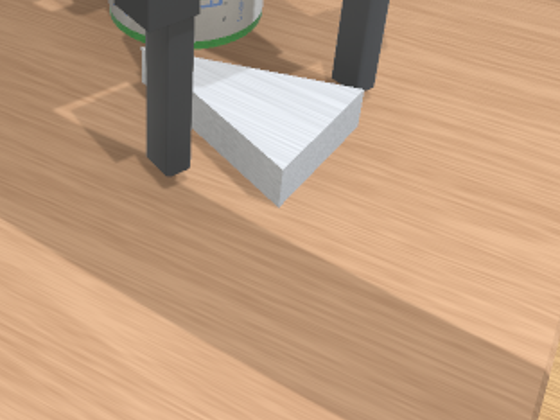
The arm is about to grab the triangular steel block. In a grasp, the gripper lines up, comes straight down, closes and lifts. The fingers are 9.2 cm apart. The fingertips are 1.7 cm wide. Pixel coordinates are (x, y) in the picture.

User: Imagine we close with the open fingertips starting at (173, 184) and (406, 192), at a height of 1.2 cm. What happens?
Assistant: It slips out as the fingers close.
